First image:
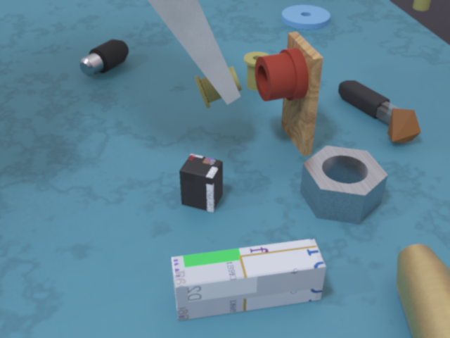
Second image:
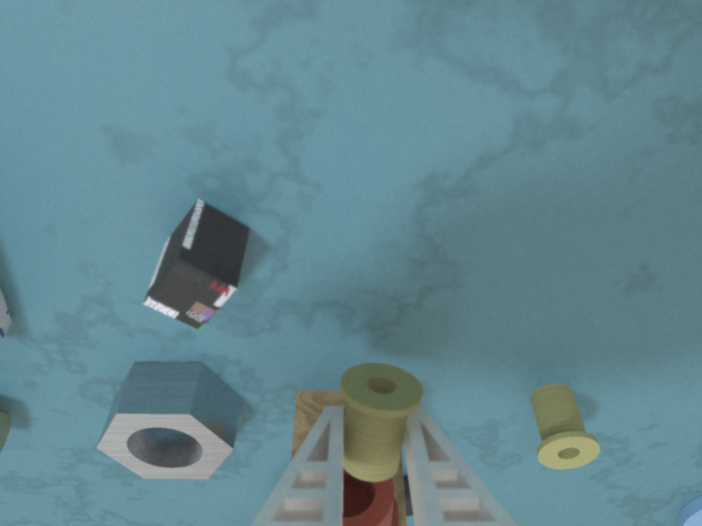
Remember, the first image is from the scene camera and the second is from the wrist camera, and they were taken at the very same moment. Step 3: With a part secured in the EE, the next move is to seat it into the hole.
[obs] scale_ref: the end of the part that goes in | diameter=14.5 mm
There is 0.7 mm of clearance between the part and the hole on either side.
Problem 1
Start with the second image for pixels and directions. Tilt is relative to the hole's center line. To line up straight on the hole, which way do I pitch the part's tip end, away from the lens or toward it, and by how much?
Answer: Away from the lens, 19.1°

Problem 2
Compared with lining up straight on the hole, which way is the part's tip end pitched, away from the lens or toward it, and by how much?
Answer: Toward the lens, 19.1°

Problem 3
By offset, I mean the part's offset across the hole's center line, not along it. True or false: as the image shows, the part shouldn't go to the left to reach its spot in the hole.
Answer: False

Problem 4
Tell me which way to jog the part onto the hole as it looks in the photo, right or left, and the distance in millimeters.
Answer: Left, 6 millimeters

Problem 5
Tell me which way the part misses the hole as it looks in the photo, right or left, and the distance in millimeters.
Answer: Right, 6 millimeters

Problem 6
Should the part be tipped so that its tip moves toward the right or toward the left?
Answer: Its tip should move toward the right.
